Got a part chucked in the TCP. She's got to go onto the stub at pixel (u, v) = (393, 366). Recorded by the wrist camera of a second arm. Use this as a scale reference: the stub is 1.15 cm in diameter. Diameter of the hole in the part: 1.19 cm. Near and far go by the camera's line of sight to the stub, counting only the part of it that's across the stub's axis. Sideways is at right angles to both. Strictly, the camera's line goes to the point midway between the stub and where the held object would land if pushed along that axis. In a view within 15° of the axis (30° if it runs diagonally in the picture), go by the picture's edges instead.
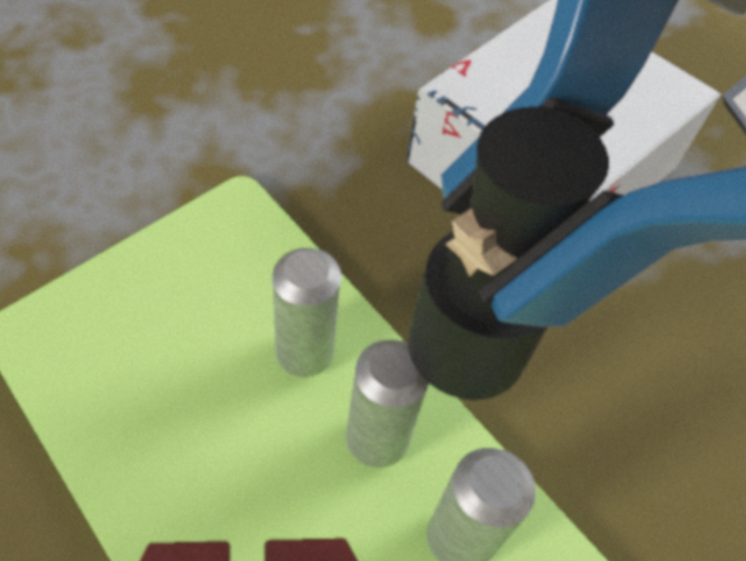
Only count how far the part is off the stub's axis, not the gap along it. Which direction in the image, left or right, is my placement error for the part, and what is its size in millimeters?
Right, 9 mm
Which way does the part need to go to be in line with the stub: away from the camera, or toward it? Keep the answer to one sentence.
It needs to go toward the camera.
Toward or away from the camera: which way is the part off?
Away from the camera
